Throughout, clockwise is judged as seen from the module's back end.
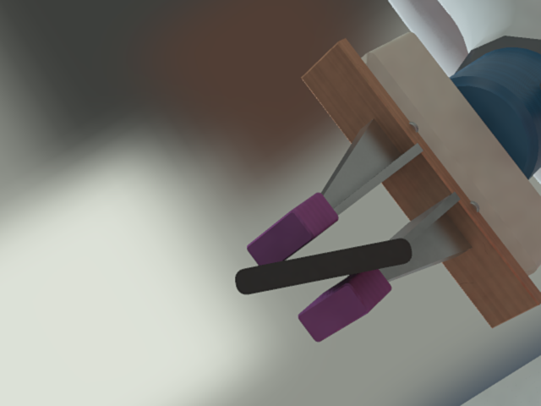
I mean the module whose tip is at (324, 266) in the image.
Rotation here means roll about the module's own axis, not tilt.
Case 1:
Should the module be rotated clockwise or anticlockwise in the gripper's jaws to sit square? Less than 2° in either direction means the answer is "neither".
clockwise
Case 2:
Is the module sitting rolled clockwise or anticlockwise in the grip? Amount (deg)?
26° anticlockwise
